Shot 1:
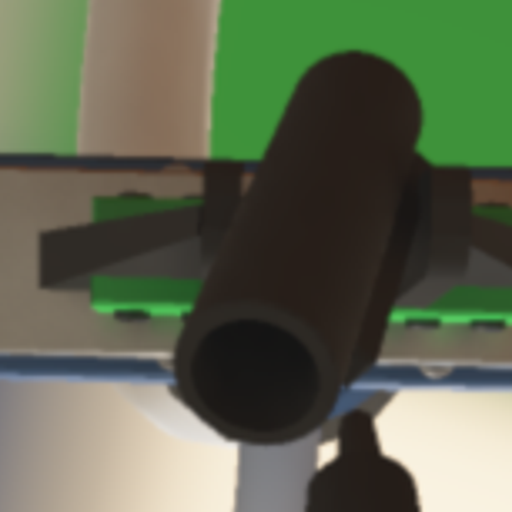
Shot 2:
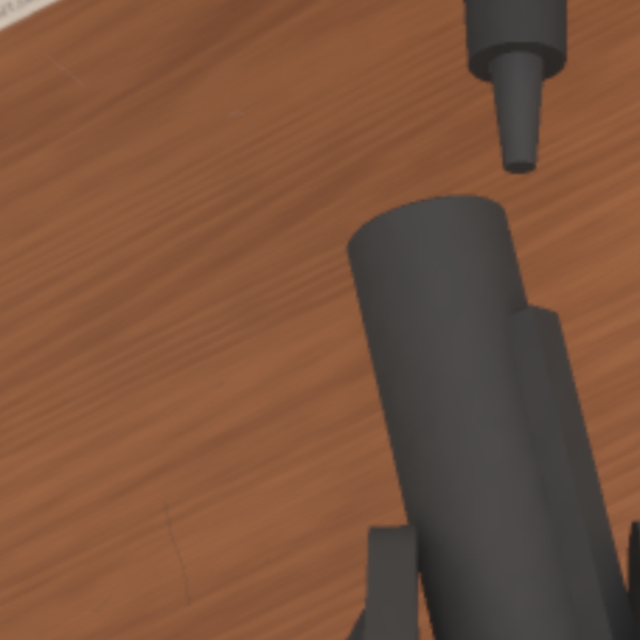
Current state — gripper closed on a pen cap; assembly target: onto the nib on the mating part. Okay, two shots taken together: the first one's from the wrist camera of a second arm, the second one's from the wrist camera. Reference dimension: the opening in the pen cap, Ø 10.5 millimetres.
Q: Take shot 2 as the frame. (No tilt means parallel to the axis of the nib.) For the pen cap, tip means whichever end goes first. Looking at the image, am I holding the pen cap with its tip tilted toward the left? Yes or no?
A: Yes

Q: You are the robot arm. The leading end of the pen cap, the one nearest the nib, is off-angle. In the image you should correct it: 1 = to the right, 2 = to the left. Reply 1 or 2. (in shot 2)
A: 1

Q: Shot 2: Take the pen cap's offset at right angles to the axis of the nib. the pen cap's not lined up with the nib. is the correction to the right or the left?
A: to the right

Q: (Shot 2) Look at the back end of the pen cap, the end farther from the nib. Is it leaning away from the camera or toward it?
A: Toward it
